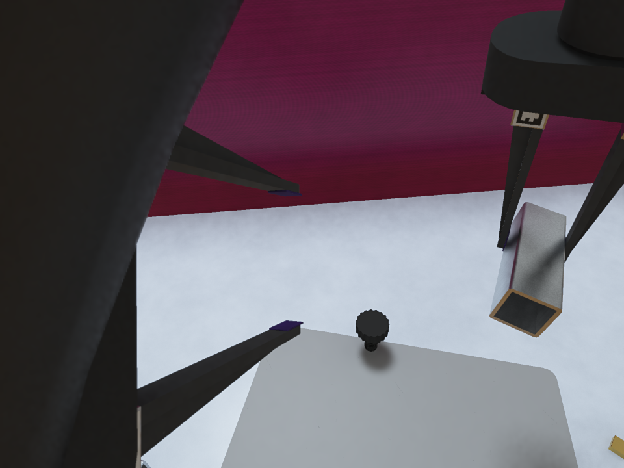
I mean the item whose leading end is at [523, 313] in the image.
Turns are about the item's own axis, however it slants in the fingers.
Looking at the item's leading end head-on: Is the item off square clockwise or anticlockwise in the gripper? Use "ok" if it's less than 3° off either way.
Clockwise
